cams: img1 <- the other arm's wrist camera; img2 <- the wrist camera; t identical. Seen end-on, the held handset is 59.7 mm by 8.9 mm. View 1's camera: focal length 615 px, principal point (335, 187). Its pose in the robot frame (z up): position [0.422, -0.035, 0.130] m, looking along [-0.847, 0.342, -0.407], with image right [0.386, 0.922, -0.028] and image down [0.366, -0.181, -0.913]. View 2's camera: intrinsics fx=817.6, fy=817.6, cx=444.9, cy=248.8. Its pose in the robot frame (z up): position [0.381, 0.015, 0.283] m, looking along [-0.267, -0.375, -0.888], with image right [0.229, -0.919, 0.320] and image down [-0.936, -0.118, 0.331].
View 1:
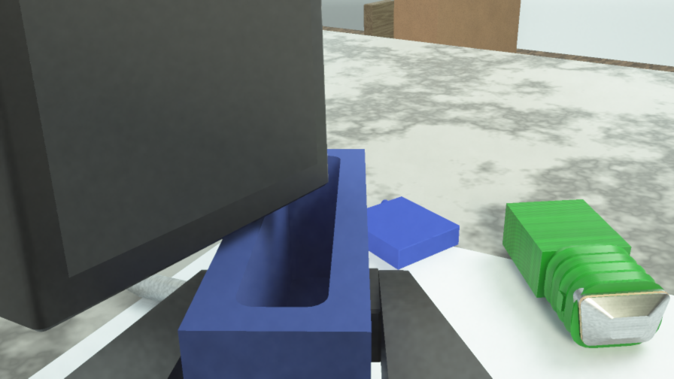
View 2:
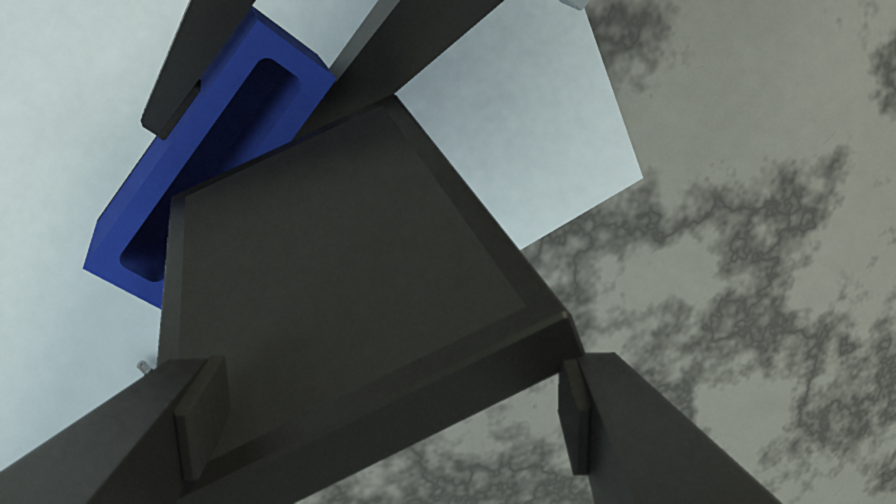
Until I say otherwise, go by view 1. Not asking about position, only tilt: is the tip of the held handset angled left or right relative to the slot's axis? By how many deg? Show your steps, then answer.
Tip at (202, 234)
30 mm back along its center line: (180, 26)
If it were straight, that would be at (181, 27)
The difference has a component of 2.4 px left
At about 7.69 px/mm, that's 2.4 / 7.69 = 0.3 mm
Its rear end leans asin(0.3 / 30) = 1° that way, so its tip points right
So: Right, 1°

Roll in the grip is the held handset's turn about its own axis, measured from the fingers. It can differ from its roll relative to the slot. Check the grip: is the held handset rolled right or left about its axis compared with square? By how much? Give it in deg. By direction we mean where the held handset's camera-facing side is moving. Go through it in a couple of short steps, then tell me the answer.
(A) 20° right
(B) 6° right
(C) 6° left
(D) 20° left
Across its tip, its midline runs from (183, 230) to (222, 239)
Square in the fingers, that would run from (190, 228) to (215, 241)
So it's rolled about 20° right
So: A

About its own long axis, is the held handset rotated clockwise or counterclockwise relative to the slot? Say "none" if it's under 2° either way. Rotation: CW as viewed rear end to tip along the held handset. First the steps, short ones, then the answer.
Across its tip, its midline runs from (183, 230) to (222, 239)
Matched to the slot, that would run from (177, 235) to (227, 234)
So it's rolled about 29° clockwise
So: Clockwise

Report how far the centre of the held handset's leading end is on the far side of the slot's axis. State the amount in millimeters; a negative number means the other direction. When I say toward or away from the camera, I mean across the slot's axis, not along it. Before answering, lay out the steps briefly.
View 1: tip at (202, 234), slot at (301, 210)
View 2: tip at (291, 159), slot at (209, 173)
Let g be the gap along the axis, d the offset away from view 1's camera, and s the offset to the right in view 1
s ≈ -15.8 mm
In view 1 it looks -3.0 mm out along the axis: 0.93 g + 0.38 d + 0.03 s = -3.0
In view 2 it looks -2.8 mm out along the axis: 0.3 g + 0.86 d - 0.42 s = -2.8
Solving: g = 2.1 mm, d = -11.7 mm
So: -11.7

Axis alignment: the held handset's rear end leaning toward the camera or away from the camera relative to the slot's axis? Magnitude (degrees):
Away, 3°

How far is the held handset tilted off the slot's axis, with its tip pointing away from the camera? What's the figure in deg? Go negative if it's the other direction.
-3
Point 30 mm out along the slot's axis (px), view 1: (294, 30)
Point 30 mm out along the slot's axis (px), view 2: (211, 216)
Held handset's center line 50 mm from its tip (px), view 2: (316, 245)
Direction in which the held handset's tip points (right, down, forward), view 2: [-0.26, -0.42, 0.87]
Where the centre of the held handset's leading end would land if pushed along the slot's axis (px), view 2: (290, 157)
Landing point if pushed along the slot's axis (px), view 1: (203, 246)

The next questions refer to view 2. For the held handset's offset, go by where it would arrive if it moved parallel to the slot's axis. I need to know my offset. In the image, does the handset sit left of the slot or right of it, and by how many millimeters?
Right of it, 19.7 mm

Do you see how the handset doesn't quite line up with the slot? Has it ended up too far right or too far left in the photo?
It's ended up too far right.

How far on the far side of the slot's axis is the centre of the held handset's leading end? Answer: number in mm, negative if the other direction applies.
-0.4

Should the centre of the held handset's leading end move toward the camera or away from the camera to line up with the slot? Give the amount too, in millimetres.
Away, 0.4 mm
